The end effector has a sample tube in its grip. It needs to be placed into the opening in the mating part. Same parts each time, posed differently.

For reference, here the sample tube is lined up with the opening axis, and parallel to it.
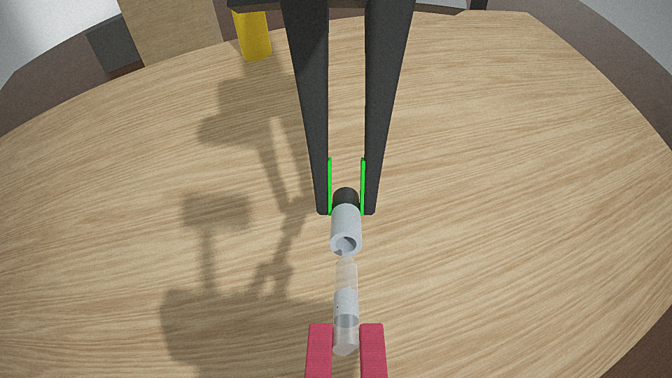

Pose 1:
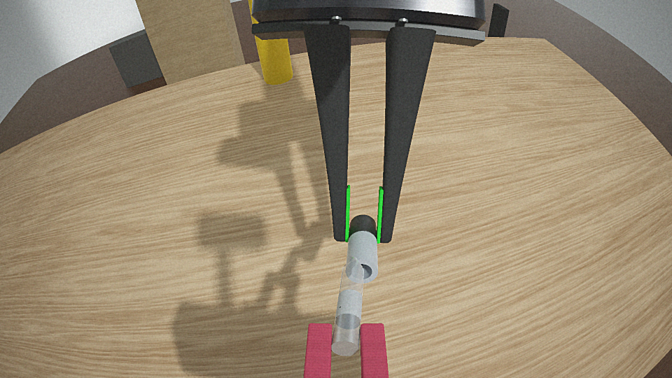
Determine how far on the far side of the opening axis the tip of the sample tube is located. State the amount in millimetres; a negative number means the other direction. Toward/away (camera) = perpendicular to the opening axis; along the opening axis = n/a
-8.7
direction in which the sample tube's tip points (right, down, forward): [0.10, -0.43, 0.90]

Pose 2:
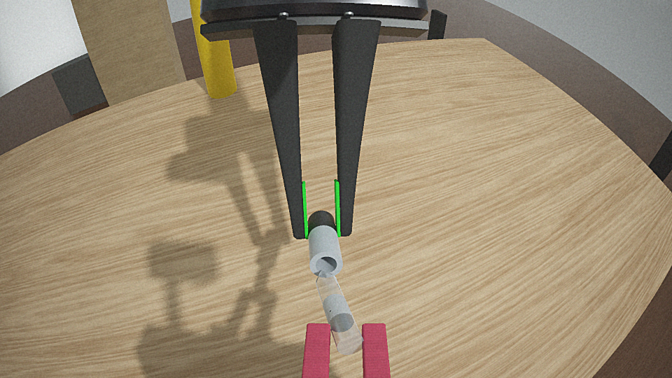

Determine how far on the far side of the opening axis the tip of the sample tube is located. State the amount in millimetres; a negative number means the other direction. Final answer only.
+4.1
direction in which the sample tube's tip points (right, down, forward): [-0.23, -0.25, 0.94]

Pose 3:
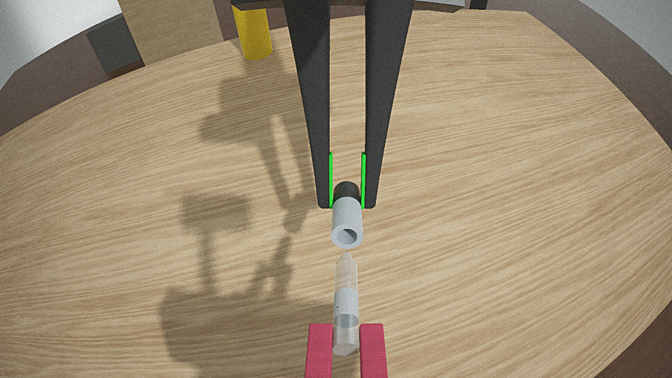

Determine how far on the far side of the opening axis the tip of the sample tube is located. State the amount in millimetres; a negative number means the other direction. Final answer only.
+1.6
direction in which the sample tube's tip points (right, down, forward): [0.01, -0.50, 0.87]

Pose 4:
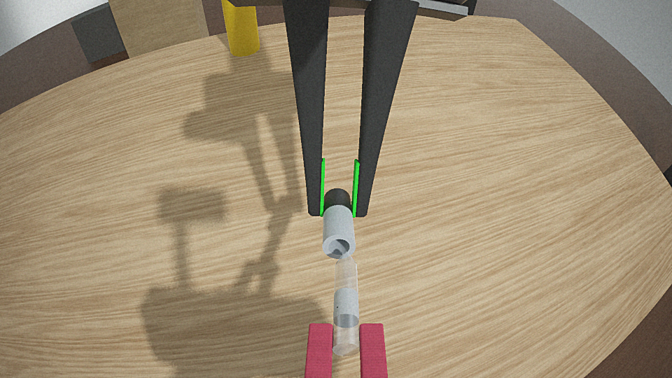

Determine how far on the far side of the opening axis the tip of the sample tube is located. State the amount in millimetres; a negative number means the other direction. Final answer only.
+0.2
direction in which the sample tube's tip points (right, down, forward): [0.01, -0.50, 0.87]

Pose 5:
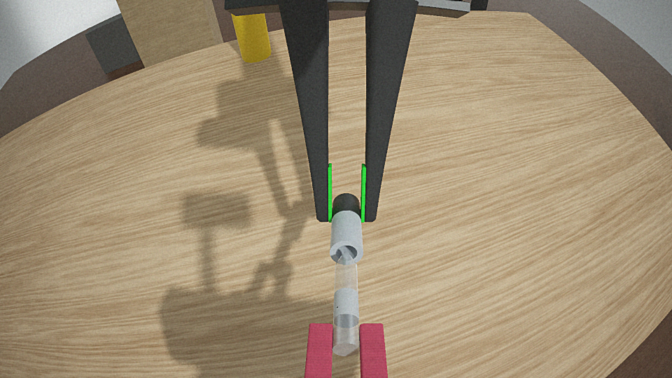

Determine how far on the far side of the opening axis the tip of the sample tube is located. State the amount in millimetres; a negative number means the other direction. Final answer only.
-1.5
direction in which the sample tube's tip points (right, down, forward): [0.01, -0.50, 0.87]

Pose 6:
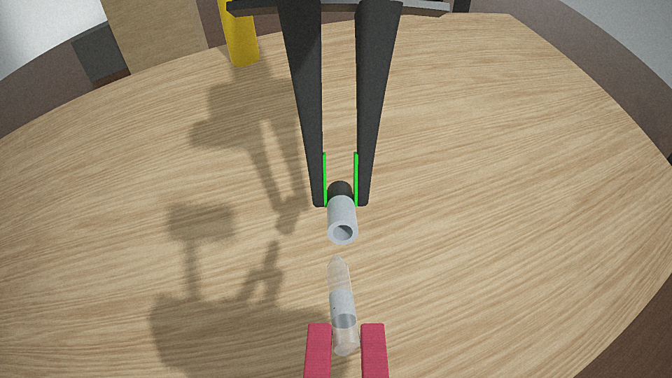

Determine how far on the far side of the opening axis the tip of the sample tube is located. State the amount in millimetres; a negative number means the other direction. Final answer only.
+1.0
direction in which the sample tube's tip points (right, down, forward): [-0.09, -0.46, 0.88]

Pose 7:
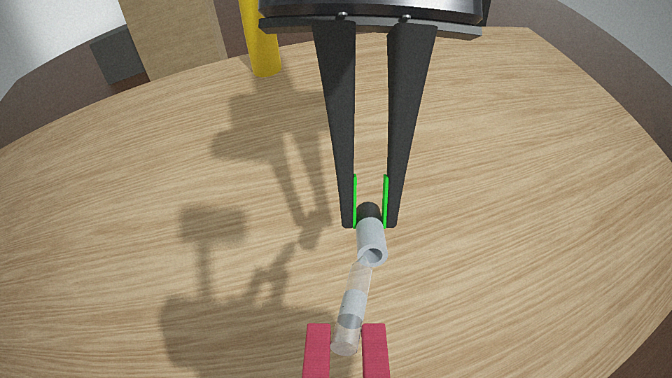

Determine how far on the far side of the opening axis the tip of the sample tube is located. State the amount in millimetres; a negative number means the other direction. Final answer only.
-9.3
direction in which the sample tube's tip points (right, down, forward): [0.20, -0.45, 0.87]
